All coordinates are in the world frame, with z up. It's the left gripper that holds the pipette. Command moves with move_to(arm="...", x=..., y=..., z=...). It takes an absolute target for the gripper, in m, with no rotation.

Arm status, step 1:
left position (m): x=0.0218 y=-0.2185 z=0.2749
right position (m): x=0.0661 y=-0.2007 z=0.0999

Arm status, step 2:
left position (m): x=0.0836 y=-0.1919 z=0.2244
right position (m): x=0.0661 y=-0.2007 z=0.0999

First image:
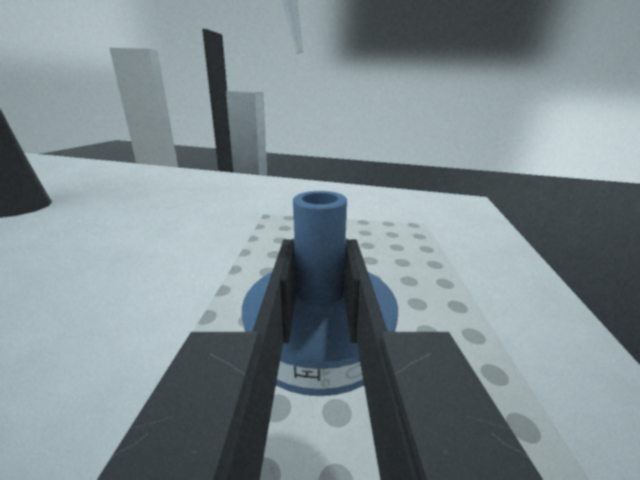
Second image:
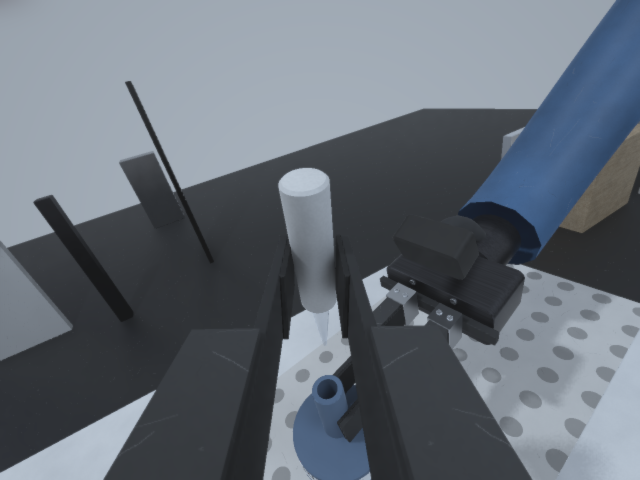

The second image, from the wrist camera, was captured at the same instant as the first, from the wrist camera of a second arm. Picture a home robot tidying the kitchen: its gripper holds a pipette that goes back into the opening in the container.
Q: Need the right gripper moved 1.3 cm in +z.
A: move_to(arm="right", x=0.0661, y=-0.2007, z=0.1129)
